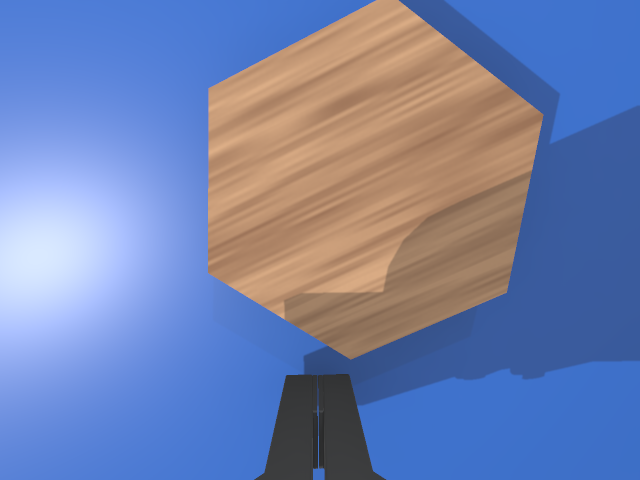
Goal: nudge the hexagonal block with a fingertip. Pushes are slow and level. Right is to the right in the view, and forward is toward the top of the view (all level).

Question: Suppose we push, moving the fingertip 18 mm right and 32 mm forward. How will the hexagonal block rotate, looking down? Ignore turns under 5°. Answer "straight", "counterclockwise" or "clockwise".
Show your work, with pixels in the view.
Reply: The push goes from (317, 401) to (393, 284).
In the view, it goes mostly up.
The center of mass is at (364, 192).
The push's line passes right of the center of mass.
Pushing up, right of the center of mass, turns it counterclockwise.
Answer: counterclockwise
